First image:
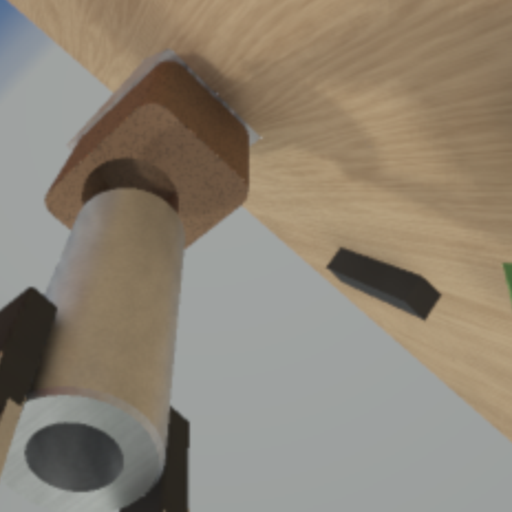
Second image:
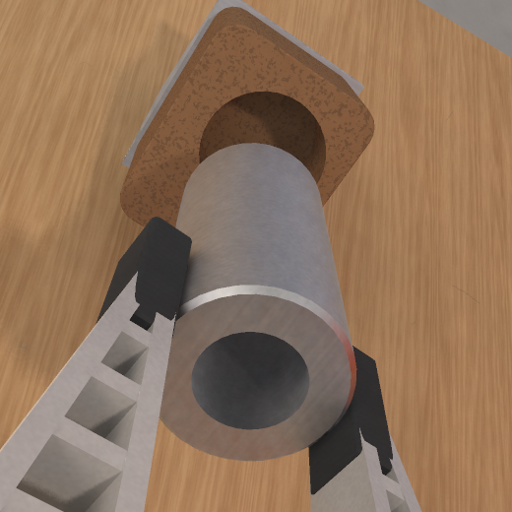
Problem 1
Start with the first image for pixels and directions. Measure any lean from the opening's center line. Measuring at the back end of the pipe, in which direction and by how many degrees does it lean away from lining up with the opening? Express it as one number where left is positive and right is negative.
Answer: -2°
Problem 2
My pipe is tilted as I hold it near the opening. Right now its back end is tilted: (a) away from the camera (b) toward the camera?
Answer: b
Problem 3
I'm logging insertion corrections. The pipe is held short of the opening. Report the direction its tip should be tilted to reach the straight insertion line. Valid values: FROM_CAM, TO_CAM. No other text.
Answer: TO_CAM
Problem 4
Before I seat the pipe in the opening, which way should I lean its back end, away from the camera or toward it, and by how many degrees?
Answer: Away from the camera, by 2 degrees.
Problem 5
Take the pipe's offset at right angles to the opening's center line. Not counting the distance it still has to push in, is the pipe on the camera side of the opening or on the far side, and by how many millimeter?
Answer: On the camera side, 6.7 mm.
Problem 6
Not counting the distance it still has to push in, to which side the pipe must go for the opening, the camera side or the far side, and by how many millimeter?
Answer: To the far side, 6.7 mm.
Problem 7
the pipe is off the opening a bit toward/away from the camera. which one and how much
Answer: toward, 6.7 mm
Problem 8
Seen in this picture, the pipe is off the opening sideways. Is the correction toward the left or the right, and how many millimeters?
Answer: Toward the left, 3.7 mm
